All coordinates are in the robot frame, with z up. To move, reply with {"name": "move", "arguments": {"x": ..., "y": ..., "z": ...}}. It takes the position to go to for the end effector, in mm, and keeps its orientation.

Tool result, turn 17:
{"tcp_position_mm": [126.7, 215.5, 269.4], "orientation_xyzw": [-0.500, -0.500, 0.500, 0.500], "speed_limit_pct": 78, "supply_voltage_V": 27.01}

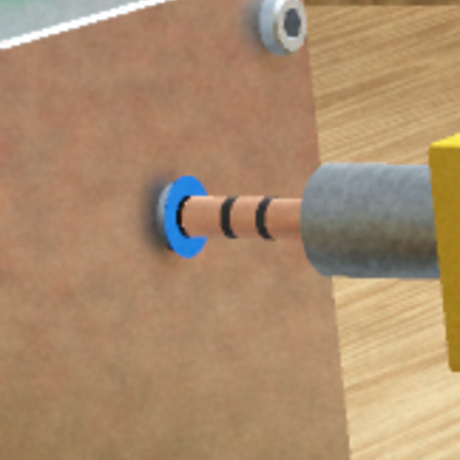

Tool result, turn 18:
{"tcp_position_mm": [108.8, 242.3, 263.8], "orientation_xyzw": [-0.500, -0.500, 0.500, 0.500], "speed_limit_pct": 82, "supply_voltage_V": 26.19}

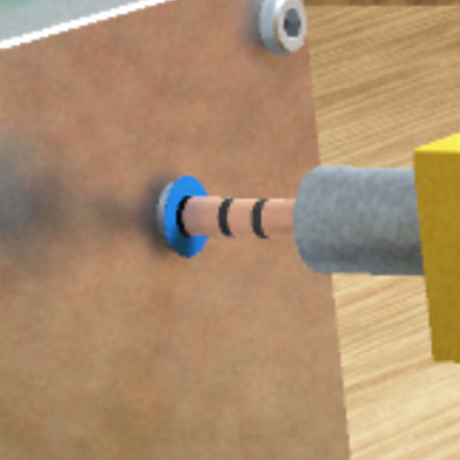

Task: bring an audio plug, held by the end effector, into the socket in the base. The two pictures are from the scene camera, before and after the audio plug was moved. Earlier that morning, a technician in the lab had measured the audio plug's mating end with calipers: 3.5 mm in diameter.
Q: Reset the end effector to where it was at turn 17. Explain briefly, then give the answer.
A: Now at [108.8, 242.3, 263.8]
Move by [17.9, -26.8, 5.6]
x: 108.8 + 17.9 = 126.7
y: 242.3 - 26.8 = 215.5
z: 263.8 + 5.6 = 269.4
Final answer: {"name": "move", "arguments": {"x": 126.7, "y": 215.5, "z": 269.4}}
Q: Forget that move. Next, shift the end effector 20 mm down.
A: {"name": "move", "arguments": {"x": 108.8, "y": 242.3, "z": 243.8}}
